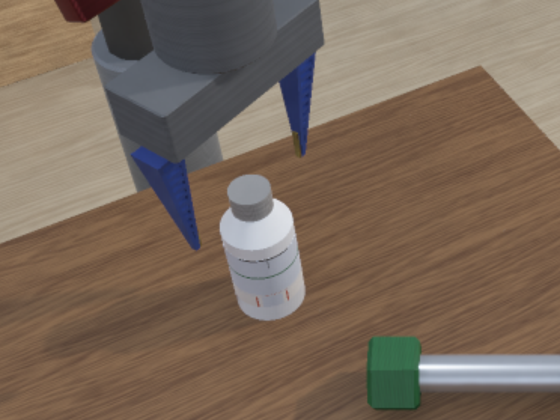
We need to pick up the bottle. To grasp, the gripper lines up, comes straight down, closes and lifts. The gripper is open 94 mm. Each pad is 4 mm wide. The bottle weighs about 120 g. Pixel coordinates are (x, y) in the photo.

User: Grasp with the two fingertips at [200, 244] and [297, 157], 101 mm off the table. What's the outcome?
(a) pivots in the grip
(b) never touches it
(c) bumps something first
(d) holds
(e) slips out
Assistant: d
